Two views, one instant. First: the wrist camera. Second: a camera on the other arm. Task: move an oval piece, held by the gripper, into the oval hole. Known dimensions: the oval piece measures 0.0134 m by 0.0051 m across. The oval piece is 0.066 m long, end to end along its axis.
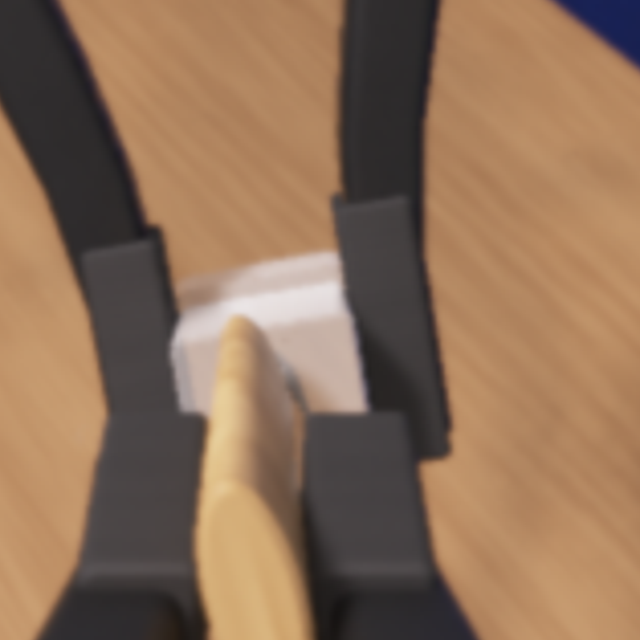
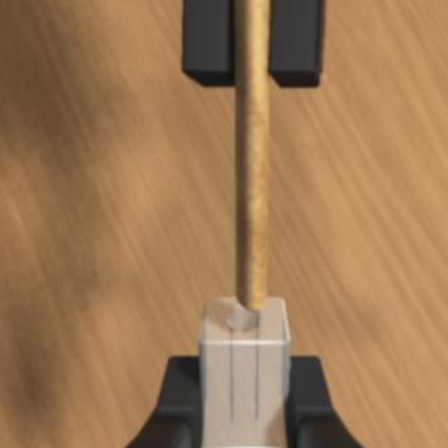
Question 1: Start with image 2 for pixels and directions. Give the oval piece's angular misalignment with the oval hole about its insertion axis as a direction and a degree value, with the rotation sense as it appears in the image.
anticlockwise 5 deg
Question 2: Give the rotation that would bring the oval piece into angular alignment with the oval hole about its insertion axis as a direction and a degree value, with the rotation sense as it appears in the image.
clockwise 5 deg
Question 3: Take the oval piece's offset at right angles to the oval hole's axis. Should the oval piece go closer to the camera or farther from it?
Farther
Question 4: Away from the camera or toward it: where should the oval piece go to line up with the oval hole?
Away from it
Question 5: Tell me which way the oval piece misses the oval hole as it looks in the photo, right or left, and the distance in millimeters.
Right, 1 millimeter
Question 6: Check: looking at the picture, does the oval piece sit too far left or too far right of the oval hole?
Too far right
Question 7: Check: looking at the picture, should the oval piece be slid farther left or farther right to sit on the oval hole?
Farther left
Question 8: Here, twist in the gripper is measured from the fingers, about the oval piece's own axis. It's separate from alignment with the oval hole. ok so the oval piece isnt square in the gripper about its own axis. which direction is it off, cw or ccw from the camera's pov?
ccw
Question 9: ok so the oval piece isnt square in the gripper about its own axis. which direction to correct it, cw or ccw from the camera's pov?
cw
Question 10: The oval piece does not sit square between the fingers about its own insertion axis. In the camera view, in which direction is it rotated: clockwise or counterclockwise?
Counterclockwise
